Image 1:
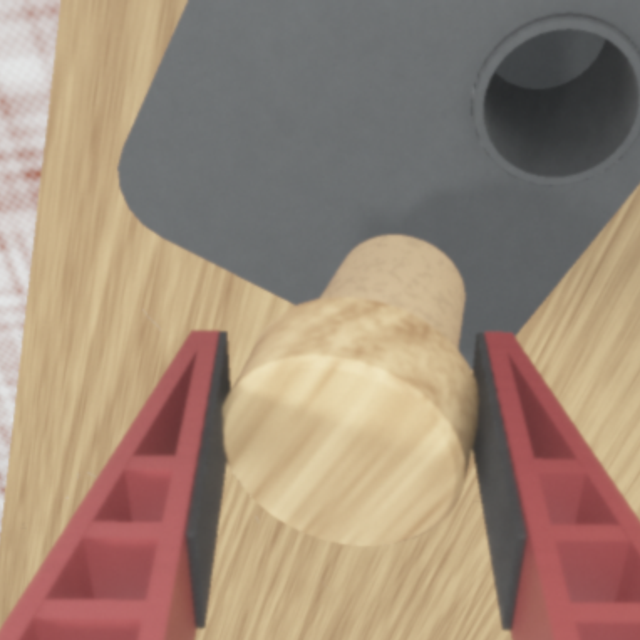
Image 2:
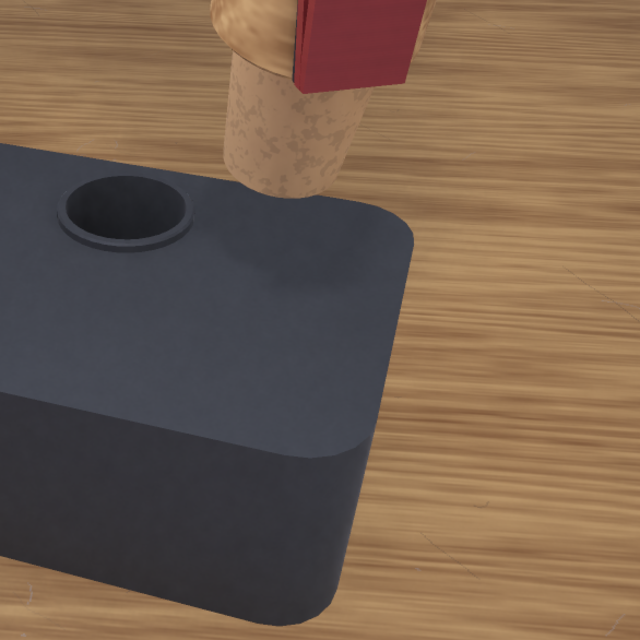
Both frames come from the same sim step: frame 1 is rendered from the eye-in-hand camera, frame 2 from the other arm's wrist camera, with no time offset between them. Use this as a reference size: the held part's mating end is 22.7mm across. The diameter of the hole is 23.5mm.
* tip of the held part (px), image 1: (400, 291)
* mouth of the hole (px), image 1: (560, 106)
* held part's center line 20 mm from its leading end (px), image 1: (371, 371)
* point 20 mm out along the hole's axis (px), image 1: (572, 162)
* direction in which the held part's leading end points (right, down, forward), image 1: [0.25, -0.63, 0.74]
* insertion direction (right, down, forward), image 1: [0.09, -0.61, 0.79]
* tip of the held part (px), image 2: (280, 160)
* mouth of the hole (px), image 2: (125, 206)
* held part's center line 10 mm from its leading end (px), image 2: (293, 110)
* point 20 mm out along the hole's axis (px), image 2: (127, 110)
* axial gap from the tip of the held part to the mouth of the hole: 20.0 mm
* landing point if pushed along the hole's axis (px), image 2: (268, 260)
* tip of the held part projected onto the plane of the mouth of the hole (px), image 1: (405, 228)
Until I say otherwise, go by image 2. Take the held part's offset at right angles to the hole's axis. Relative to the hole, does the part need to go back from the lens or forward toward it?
Back from the lens, 16.0 mm.
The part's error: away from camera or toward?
Toward the camera.
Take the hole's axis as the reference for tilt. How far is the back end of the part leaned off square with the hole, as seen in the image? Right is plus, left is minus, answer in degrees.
5°
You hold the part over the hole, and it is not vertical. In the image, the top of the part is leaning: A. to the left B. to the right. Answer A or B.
B
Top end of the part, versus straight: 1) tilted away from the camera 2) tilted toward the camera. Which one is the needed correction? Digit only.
1
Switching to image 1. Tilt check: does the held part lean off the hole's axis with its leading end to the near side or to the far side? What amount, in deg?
near side, 1°
